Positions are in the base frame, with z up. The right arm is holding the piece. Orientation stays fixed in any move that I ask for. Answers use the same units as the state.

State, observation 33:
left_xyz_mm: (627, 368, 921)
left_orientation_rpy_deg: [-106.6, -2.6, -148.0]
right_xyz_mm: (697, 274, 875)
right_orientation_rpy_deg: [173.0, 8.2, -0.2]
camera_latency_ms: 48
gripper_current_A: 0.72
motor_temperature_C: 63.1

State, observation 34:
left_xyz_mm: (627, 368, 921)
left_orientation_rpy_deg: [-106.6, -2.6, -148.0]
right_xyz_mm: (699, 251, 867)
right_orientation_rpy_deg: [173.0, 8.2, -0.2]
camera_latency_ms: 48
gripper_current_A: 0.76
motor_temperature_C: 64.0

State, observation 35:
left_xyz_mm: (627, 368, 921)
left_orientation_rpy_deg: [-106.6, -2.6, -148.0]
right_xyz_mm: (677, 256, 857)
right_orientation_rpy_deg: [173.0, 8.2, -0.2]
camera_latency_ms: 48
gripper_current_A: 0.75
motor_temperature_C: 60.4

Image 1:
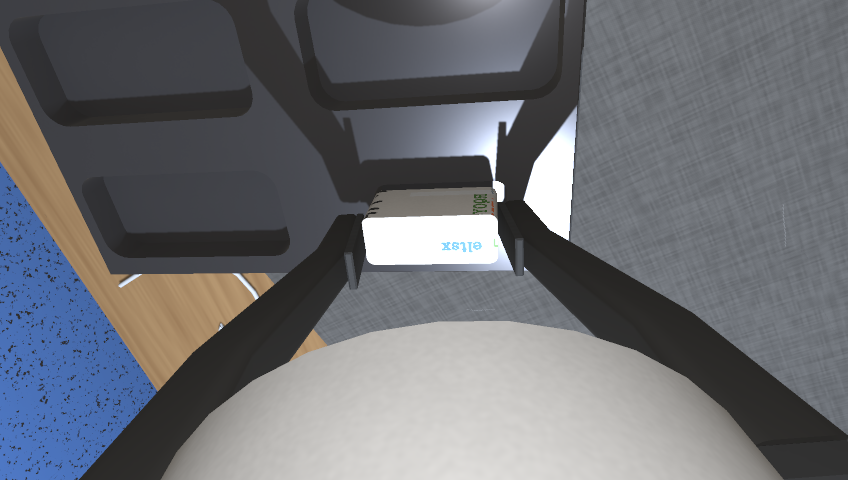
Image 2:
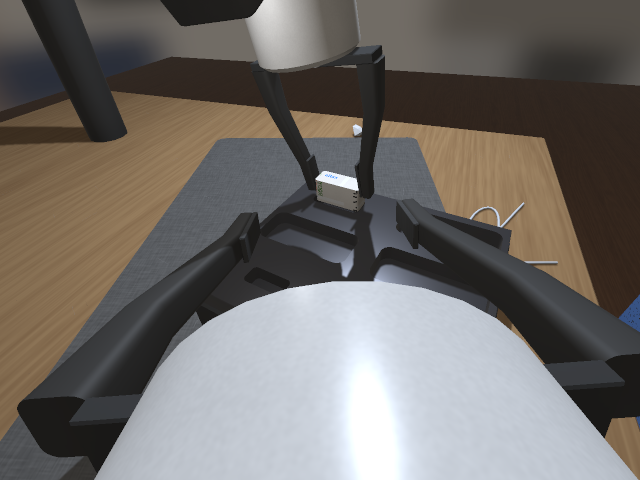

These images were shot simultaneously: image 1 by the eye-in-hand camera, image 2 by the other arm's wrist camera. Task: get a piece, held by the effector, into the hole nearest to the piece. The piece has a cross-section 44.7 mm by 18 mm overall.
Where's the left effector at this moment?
(627, 368, 921)

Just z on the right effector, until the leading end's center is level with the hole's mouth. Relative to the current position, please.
(0, 0, 0)
